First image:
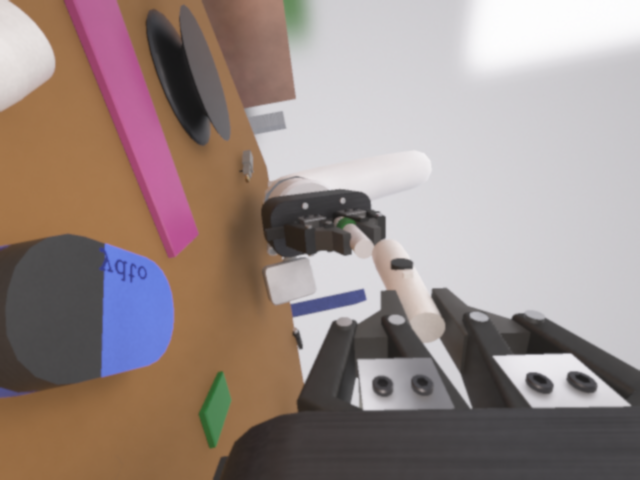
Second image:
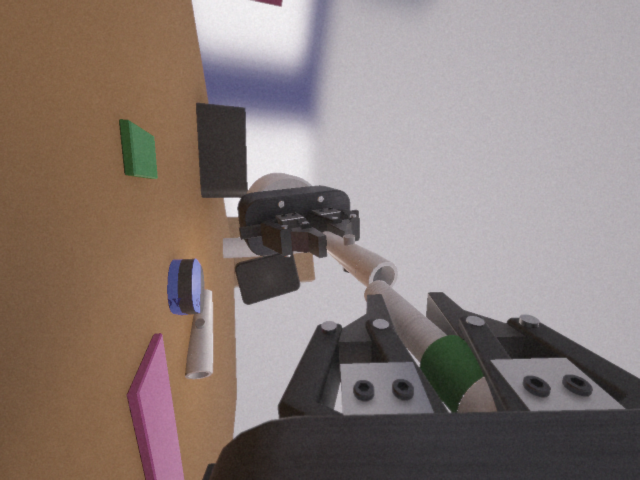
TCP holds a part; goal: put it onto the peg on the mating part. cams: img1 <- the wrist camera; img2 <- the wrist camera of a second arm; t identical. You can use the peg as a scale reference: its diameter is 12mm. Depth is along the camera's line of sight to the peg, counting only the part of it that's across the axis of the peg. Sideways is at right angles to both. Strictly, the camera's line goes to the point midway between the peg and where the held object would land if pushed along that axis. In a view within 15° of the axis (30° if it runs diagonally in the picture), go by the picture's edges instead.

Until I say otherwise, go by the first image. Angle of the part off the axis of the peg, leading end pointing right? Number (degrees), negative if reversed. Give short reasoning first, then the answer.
Leading end at (387, 253)
50 mm back along its center line: (413, 303)
If it were straight, that would be at (432, 298)
The difference has a component of 18.1 px left
At about 2.55 px/mm, that's 18.1 / 2.55 = 7.1 mm
Its tail end leans asin(7.1 / 50) = 8° that way, so its leading end points right
Final answer: +8
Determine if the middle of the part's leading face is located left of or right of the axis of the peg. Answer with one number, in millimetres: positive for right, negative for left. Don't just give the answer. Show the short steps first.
Leading end at (387, 253), peg at (364, 249)
Gap along the axis ≈ 11.7 mm
Pushed straight on, it lands at (380, 247)
Its miss has a component of 16.2 px right
Scale that way ≈ 1.65 px/mm
Offset = 16.2 / 1.65 = 9.8 mm
Final answer: +9.8
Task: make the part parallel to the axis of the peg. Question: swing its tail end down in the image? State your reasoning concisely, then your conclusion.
Leading end at (387, 253)
50 mm back along its center line: (413, 303)
If it were straight, that would be at (432, 298)
The difference has a component of 4.8 px down in the image
At about 2.4 px/mm, that's 4.8 / 2.4 = 2.0 mm
Its tail end leans asin(2.0 / 50) = 2° that way, so its leading end points up in the image
Final answer: no
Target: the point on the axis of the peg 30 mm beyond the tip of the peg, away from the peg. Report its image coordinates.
(380, 268)
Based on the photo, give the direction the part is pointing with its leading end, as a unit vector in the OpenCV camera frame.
[0.04, -0.32, 0.95]
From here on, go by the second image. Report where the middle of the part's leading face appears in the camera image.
(384, 278)
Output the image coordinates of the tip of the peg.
(376, 292)
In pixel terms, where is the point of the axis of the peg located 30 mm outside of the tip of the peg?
(350, 266)
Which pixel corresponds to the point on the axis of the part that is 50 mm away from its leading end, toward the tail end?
(336, 246)
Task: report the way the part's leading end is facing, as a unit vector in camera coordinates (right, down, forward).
[0.41, 0.29, -0.87]
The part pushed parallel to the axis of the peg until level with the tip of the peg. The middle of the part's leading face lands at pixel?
(397, 289)
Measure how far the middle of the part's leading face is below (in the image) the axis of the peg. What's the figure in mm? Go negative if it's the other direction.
-7.2
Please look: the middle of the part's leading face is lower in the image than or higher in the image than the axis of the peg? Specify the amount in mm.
higher, 7.2 mm
